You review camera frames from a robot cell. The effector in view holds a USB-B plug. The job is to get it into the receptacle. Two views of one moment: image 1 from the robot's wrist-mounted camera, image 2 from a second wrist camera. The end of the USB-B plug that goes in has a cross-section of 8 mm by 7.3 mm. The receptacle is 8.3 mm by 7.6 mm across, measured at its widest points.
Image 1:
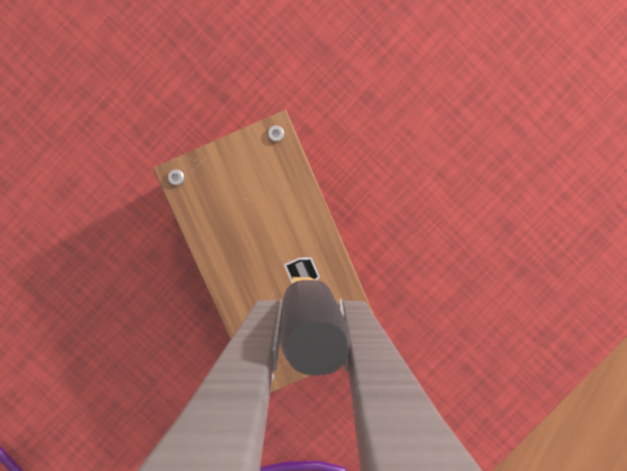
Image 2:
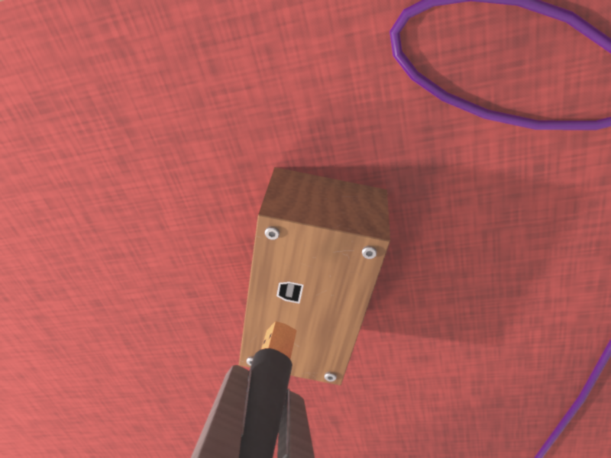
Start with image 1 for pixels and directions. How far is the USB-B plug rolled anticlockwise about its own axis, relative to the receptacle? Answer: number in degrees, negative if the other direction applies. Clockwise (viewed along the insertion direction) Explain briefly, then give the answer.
Across its tip, its midline runs from [292, 292] to [320, 292]
Matched to the receptacle, that would run from [293, 298] to [319, 286]
So it's rolled about 24° clockwise
Answer: -24
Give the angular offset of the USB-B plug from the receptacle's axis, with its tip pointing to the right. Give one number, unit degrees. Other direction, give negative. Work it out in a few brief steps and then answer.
Tip at [306, 292]
50 mm back along its center line: [316, 346]
If it were straight, that would be at [305, 352]
The difference has a component of 11.1 px to the right
At about 6.27 px/mm, that's 11.1 / 6.27 = 1.8 mm
Its back end leans asin(1.8 / 50) = 2° that way, so its tip points to the left
Answer: -2
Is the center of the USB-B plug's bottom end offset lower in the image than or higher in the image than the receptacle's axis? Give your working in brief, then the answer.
Tip at [306, 292], receptacle at [302, 272]
Gap along the axis ≈ 20.9 mm
Pushed straight in, it lands at [306, 279]
Its miss has a component of 6.5 px toward the bottom of the picture
Scale that way ≈ 3.27 px/mm
Offset = 6.5 / 3.27 = 2.0 mm
Answer: lower
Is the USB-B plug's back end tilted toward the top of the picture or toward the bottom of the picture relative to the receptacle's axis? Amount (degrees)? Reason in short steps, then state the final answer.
Tip at [306, 292]
50 mm back along its center line: [316, 346]
If it were straight, that would be at [305, 352]
The difference has a component of 6.3 px toward the top of the picture
At about 6.16 px/mm, that's 6.3 / 6.16 = 1.0 mm
Its back end leans asin(1.0 / 50) = 1° that way, so its tip points toward the bottom of the picture
Answer: up, 1 degree
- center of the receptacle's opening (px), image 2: [289, 291]
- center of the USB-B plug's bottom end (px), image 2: [280, 330]
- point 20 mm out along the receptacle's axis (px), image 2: [281, 333]
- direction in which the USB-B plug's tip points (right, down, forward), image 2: [0.15, -0.57, 0.81]
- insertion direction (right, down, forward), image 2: [0.11, -0.57, 0.81]
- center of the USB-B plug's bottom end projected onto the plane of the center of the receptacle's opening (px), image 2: [289, 286]
